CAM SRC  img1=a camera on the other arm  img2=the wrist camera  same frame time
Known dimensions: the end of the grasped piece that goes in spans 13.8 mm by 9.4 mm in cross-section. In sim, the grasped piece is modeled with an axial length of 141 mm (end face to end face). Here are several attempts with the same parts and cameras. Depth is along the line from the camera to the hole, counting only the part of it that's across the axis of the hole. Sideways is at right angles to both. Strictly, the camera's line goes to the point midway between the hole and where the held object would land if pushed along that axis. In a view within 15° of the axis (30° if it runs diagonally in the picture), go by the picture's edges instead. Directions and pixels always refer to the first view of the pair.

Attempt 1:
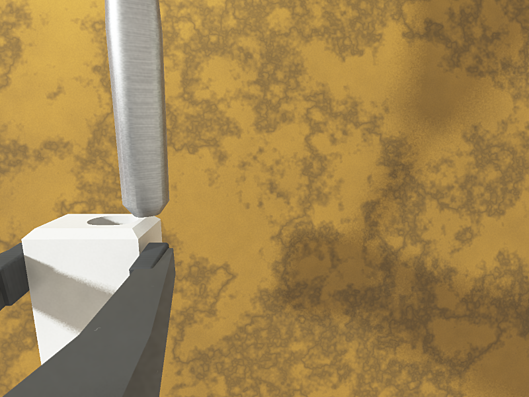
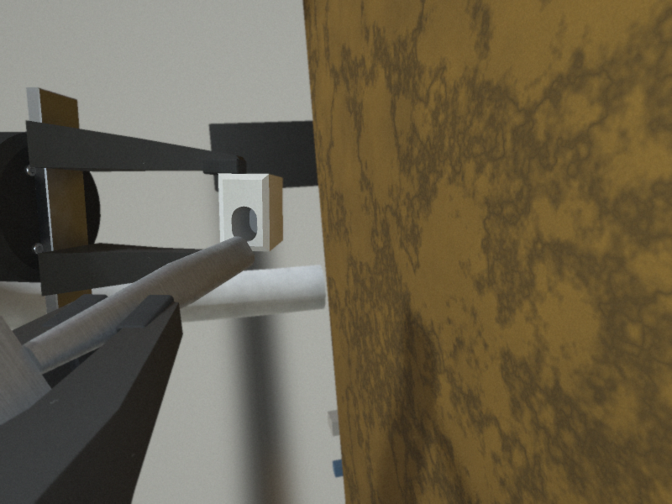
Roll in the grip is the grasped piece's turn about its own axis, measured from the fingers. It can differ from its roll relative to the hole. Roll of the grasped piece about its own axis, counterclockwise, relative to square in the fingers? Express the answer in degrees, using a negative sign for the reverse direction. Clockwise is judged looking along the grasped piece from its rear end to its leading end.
31

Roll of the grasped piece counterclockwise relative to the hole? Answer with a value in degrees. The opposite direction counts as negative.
31
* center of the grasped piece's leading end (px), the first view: (147, 213)
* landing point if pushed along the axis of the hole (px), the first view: (147, 220)
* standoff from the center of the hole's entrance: 2 mm

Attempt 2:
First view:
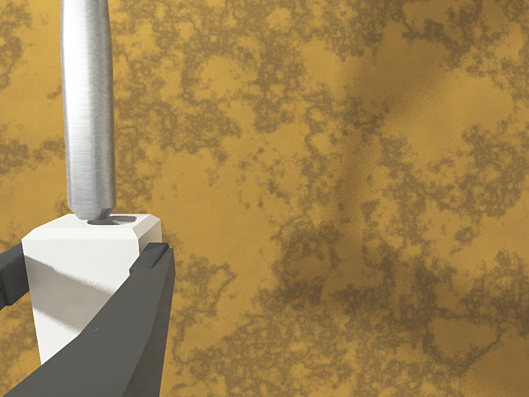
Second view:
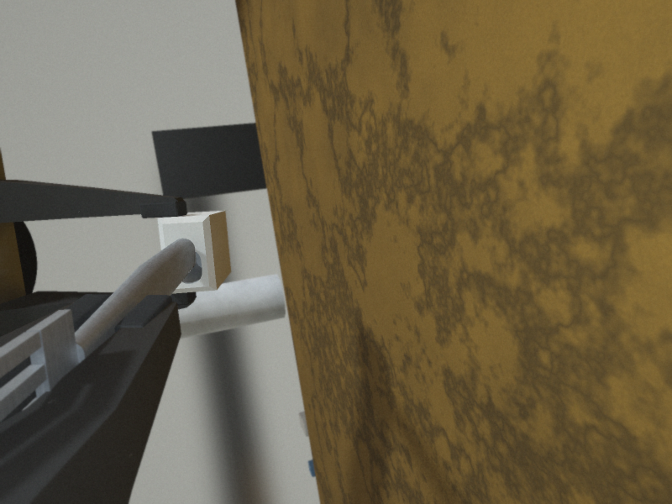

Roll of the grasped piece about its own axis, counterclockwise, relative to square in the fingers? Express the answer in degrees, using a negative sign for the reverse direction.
1

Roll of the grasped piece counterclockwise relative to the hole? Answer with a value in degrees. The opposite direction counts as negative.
-2
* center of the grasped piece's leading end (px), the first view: (93, 218)
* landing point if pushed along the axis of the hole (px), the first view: (93, 220)
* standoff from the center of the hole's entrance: 1 mm
